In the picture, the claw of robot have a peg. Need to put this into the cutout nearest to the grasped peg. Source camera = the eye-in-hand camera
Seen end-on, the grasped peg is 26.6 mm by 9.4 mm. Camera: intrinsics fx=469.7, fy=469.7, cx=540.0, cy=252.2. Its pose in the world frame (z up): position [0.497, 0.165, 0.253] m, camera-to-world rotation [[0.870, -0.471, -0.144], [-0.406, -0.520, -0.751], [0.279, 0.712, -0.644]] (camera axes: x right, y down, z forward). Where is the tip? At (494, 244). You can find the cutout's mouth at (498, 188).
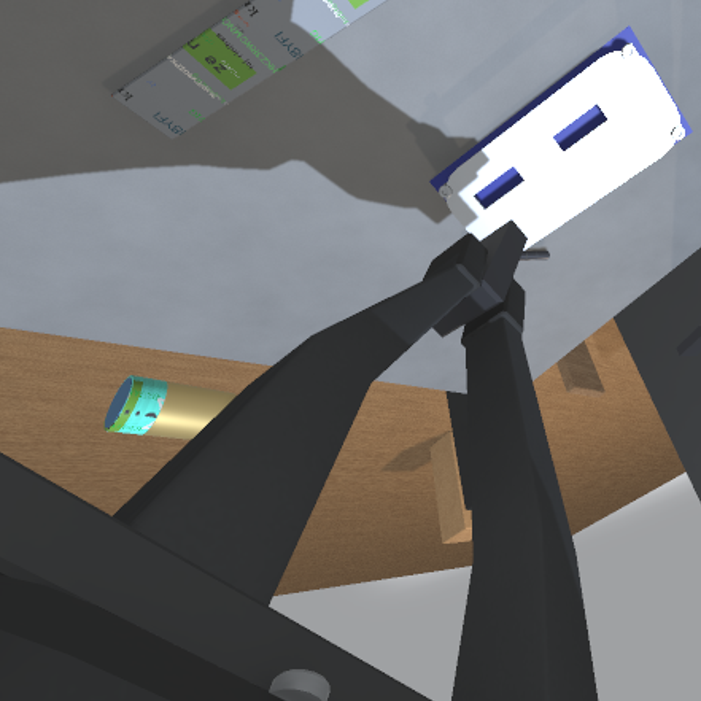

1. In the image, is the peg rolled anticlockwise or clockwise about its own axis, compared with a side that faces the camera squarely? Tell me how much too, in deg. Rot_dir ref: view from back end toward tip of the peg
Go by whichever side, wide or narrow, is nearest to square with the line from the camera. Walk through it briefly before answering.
Across its tip, its midline runs from (488, 238) to (500, 251)
Square to the camera, that would run from (485, 240) to (502, 249)
So it's rolled about 26° clockwise
Answer: clockwise, 26 deg
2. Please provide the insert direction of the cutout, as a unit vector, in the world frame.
[0.07, -0.46, -0.88]
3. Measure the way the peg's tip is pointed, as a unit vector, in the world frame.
[0.24, -0.45, -0.86]
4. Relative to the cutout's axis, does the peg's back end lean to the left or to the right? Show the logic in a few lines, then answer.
Tip at (494, 244)
30 mm back along its center line: (472, 288)
If it were straight, that would be at (485, 282)
The difference has a component of 11.7 px to the left
At about 3.1 px/mm, that's 11.7 / 3.1 = 3.8 mm
Its back end leans asin(3.8 / 30) = 7° that way, so its tip points to the right
Answer: left
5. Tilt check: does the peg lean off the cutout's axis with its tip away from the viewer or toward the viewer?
toward
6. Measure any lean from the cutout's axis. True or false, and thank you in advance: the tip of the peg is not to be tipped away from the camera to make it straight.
False
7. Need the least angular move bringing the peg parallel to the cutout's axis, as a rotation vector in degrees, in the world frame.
[0, 9, -5]
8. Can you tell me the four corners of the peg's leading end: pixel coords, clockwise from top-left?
(465, 253), (512, 221), (524, 235), (477, 266)
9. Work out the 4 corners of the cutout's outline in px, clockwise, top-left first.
(472, 195), (513, 165), (524, 180), (484, 209)
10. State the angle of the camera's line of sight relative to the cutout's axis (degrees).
18 deg
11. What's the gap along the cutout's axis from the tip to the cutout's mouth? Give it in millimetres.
Unclear from this far: probably 50 to 76 mm. A closer look would settle it.
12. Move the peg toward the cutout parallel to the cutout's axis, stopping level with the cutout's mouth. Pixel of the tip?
(506, 189)
